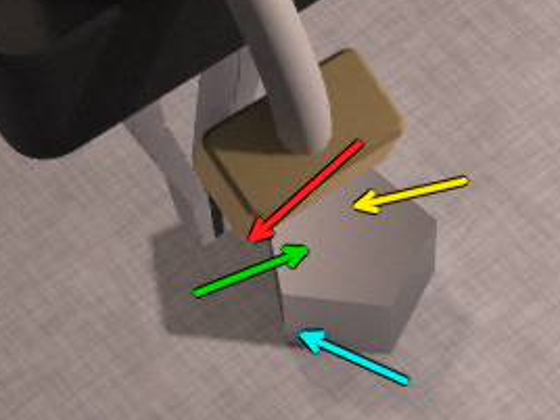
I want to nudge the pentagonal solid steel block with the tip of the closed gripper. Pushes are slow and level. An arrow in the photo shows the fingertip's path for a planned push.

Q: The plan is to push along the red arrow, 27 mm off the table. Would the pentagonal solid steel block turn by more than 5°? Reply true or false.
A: true
